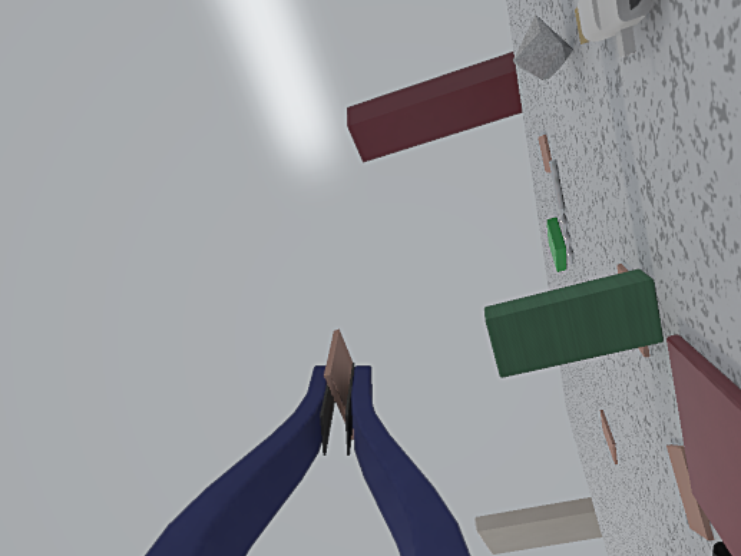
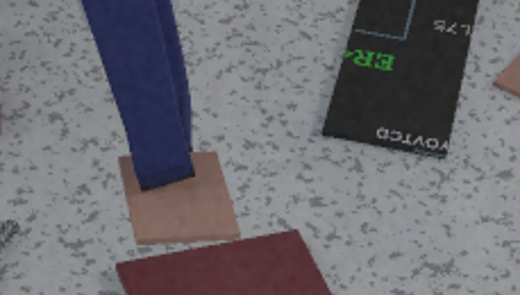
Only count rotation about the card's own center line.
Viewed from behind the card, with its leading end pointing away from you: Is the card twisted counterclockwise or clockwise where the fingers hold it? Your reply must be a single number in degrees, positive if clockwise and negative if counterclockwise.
-18
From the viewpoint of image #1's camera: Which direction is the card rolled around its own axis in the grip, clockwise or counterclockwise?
counterclockwise
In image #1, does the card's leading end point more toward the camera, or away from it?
away
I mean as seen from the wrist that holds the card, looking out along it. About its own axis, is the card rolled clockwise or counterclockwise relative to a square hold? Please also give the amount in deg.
counterclockwise, 18°
